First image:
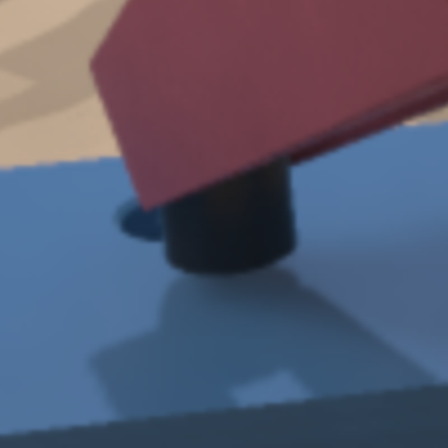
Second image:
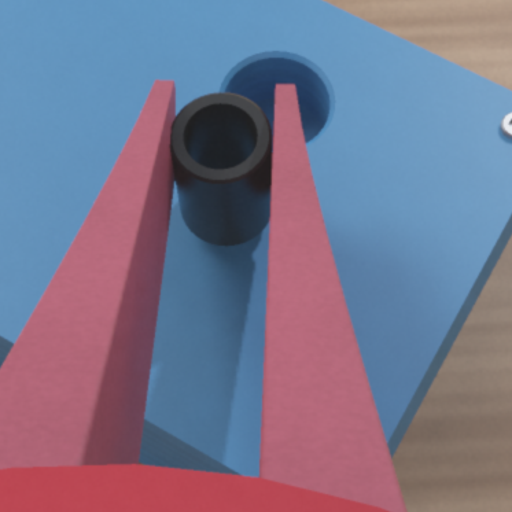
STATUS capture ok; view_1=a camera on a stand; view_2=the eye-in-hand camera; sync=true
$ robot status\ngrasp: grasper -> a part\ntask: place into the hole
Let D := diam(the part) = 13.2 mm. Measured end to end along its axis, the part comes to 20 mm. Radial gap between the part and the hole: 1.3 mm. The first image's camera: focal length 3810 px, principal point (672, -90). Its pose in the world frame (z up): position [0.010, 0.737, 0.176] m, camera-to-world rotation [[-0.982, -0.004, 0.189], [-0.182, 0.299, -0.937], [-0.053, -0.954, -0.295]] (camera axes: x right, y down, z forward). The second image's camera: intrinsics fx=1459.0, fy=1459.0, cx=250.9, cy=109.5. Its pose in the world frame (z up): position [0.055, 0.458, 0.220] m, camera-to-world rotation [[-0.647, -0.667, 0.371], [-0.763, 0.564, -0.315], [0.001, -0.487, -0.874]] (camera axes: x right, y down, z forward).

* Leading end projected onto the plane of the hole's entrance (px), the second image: (227, 212)
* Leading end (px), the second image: (227, 202)
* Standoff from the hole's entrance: 3.1 mm
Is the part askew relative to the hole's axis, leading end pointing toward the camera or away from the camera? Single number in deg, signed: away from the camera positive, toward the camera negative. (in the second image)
+1
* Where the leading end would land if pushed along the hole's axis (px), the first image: (233, 277)
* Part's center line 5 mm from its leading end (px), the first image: (225, 201)
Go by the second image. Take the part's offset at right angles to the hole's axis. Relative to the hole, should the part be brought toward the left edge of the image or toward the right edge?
It should be brought toward the right edge.
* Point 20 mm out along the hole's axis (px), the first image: (179, 28)
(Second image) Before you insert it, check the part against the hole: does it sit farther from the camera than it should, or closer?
Closer
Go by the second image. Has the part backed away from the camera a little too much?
No
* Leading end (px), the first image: (231, 247)
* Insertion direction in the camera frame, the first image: [0.05, 0.95, 0.29]
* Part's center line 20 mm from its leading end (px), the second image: (220, 136)
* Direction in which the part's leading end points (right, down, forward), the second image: [0.03, 0.48, 0.88]
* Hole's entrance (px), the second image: (276, 101)
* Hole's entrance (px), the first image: (196, 211)
